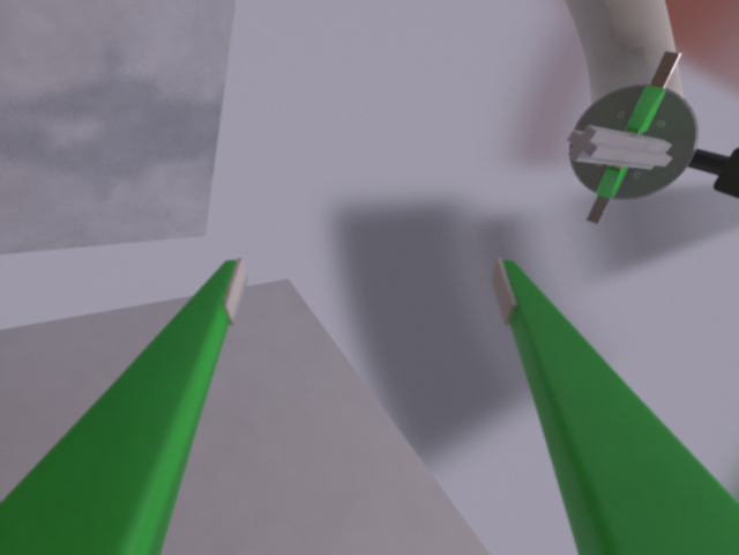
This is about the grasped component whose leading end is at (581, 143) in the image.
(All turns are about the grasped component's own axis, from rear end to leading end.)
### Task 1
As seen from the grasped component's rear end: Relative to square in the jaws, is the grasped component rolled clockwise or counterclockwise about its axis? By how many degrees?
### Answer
15.0 deg counterclockwise
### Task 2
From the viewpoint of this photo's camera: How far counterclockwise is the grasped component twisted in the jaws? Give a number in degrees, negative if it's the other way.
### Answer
-15.0
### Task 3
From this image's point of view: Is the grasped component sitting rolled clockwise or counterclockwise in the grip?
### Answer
clockwise
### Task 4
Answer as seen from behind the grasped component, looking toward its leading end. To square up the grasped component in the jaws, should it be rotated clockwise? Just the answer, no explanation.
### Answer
yes
